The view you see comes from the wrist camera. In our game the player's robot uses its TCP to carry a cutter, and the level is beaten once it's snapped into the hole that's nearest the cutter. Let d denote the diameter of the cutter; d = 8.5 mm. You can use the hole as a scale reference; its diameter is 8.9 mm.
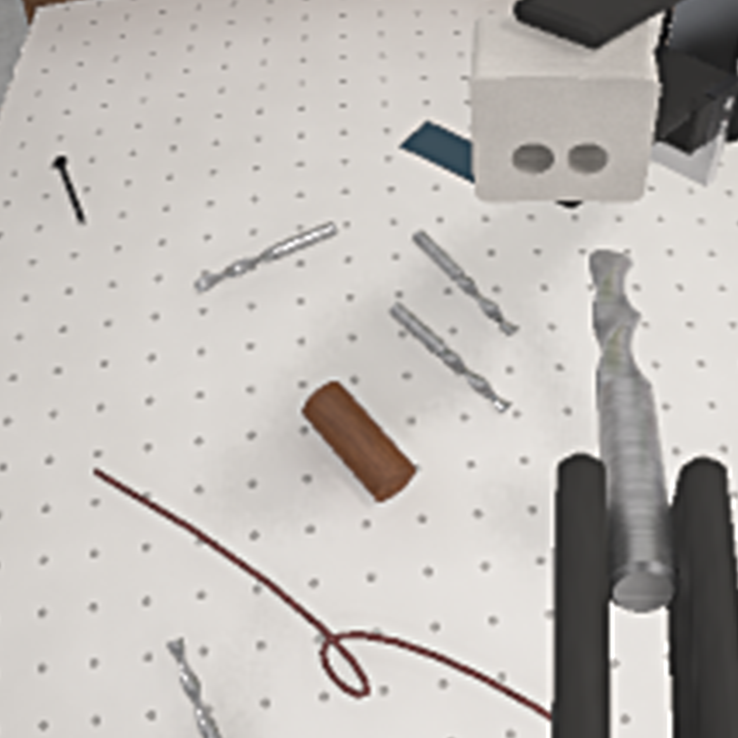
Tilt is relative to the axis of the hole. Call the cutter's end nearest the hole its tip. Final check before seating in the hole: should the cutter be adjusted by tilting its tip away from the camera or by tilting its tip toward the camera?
It should be adjusted by tilting its tip 22° toward the camera.
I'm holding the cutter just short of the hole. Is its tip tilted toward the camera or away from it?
Away from the camera.
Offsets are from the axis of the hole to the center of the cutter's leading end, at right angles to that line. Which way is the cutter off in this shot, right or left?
It's off to the right.
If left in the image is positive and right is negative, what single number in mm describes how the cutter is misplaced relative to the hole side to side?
-3.1 mm
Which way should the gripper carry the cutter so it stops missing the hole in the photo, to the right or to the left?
It should carry it to the left.
